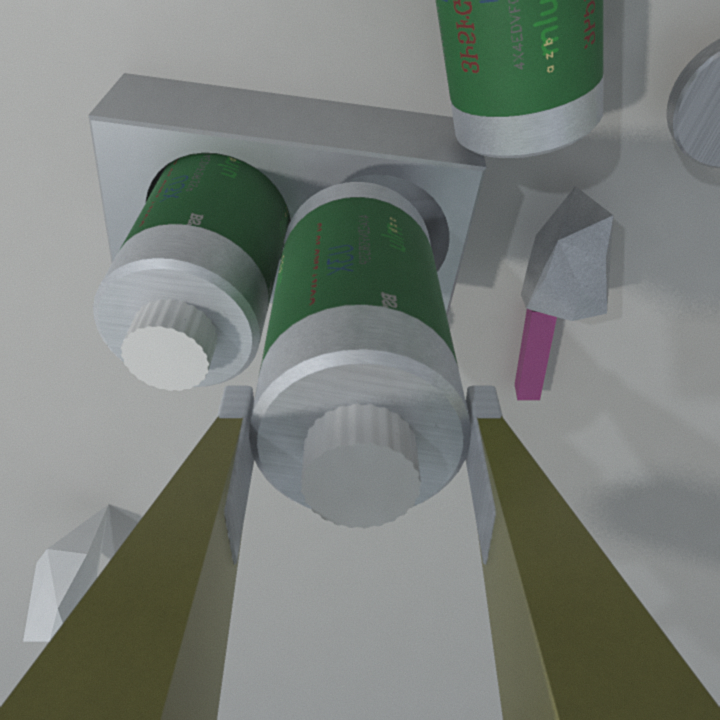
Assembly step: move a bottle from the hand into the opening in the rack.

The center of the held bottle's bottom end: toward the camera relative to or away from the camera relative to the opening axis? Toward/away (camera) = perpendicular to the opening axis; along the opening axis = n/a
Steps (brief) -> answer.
Leading end at (357, 249), opening at (377, 241)
Gap along the axis ≈ 18.4 mm
Pushed straight in, it lands at (359, 221)
Its miss has a component of 18.5 px toward the camera
Scale that way ≈ 2.41 px/mm
Offset = 18.5 / 2.41 = 7.7 mm
=> Toward
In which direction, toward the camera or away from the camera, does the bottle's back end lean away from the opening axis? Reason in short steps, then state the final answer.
Leading end at (357, 249)
50 mm back along its center line: (358, 329)
If it were straight, that would be at (348, 347)
The difference has a component of 17.9 px toward the camera
At about 2.73 px/mm, that's 17.9 / 2.73 = 6.6 mm
Its back end leans asin(6.6 / 50) = 8° that way, so its leading end points away from the camera
=> Toward
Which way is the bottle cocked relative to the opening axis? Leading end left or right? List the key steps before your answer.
Leading end at (357, 249)
50 mm back along its center line: (358, 329)
If it were straight, that would be at (348, 347)
The difference has a component of 8.9 px right
At about 3.59 px/mm, that's 8.9 / 3.59 = 2.5 mm
Its back end leans asin(2.5 / 50) = 3° that way, so its leading end points left
=> Left
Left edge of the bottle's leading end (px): (290, 246)
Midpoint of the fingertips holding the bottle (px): (360, 411)
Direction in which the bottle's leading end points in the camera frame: [-0.01, -0.57, 0.82]
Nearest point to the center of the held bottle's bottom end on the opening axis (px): (375, 270)
